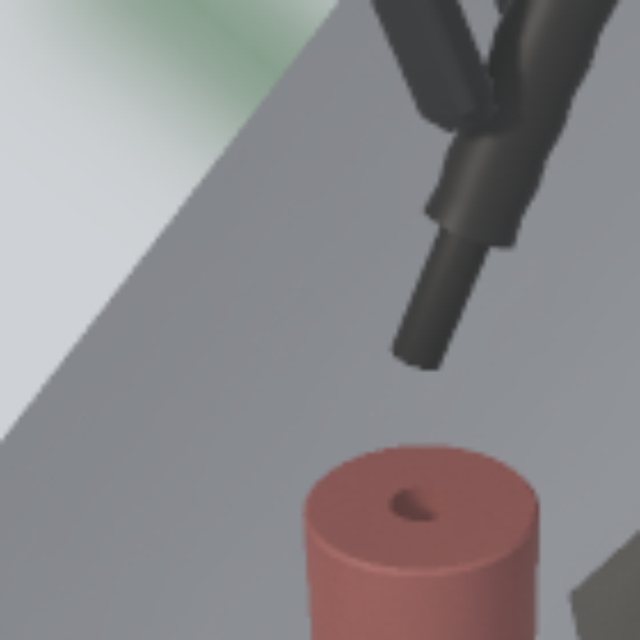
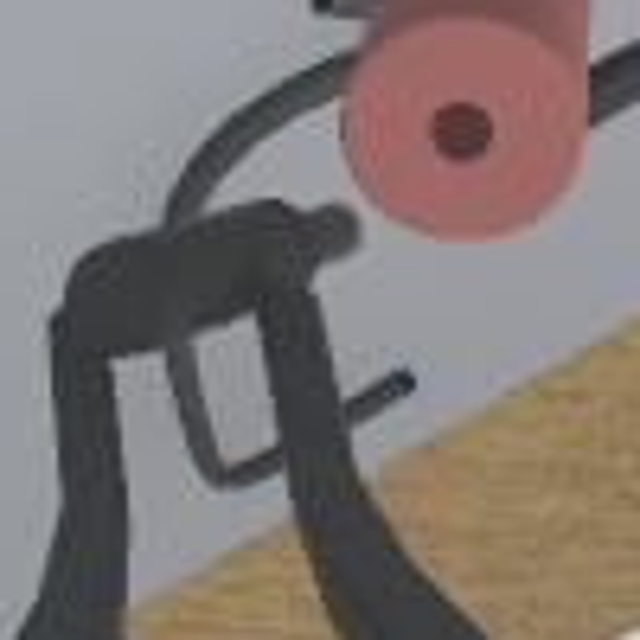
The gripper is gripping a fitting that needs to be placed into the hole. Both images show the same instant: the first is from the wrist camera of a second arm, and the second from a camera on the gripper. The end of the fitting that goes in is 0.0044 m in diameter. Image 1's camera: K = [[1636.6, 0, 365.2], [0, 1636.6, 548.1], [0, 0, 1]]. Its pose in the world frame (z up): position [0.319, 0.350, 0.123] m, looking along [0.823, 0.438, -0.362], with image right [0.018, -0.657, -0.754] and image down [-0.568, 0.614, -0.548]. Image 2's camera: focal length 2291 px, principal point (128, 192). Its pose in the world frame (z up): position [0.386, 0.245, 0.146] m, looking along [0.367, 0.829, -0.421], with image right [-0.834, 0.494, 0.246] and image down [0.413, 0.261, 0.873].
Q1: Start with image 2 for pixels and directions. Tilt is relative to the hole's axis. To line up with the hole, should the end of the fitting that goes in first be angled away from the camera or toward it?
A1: toward
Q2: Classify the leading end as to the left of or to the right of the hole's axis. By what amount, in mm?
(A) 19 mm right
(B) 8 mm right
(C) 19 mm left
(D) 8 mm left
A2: D
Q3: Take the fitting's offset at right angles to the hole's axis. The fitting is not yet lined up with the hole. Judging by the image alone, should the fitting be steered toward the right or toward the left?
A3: Toward the right
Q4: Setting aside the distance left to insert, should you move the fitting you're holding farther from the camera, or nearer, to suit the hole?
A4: Nearer
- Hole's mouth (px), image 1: (420, 503)
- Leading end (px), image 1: (414, 359)
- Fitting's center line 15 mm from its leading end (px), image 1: (485, 188)
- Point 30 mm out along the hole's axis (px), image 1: (414, 138)
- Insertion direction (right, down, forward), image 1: [0.03, 0.82, 0.57]
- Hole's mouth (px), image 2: (461, 132)
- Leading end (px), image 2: (337, 230)
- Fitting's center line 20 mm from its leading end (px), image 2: (214, 269)
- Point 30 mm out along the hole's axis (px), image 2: (431, 309)
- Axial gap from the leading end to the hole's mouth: 8 mm
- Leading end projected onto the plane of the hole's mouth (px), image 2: (347, 190)
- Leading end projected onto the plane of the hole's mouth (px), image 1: (416, 438)
